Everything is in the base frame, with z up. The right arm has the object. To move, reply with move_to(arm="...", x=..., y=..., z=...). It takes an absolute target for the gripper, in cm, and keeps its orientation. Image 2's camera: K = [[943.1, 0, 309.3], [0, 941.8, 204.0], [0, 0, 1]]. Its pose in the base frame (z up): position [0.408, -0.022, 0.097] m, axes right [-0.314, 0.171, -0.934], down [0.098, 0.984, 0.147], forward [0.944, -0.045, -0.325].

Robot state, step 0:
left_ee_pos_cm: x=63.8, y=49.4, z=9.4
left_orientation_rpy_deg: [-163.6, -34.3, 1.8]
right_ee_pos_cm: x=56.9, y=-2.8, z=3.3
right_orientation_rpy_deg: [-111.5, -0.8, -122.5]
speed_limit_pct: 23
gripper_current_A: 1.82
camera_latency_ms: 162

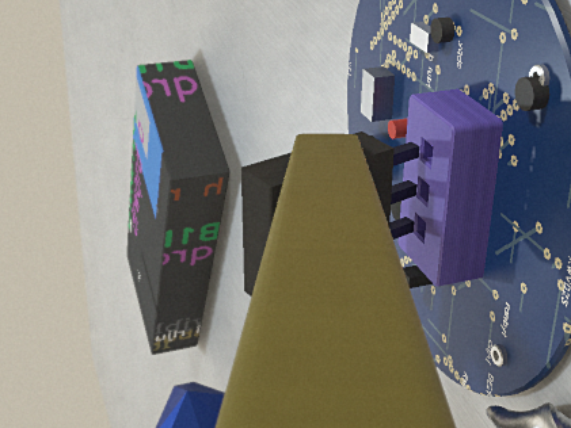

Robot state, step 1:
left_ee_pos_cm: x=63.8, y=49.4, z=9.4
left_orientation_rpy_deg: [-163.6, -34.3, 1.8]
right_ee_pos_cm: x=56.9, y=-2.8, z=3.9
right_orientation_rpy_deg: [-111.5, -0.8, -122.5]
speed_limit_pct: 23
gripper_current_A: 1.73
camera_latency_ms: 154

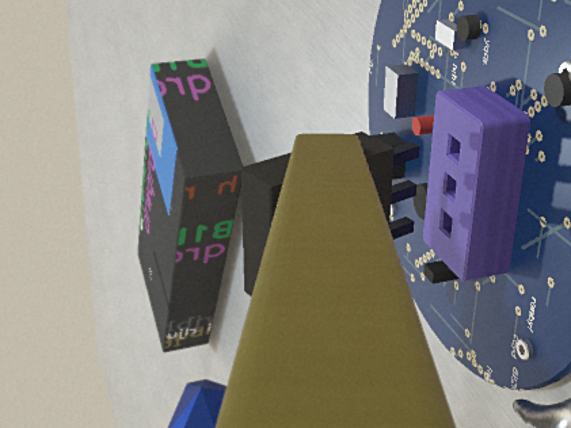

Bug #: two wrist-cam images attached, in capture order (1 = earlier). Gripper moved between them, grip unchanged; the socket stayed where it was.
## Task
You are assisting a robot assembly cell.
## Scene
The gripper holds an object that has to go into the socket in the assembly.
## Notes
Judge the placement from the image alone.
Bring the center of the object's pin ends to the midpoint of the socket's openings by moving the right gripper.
move_to(arm="right", x=56.8, y=-2.7, z=3.2)
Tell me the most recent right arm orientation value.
[-111.5, -0.8, -122.5]
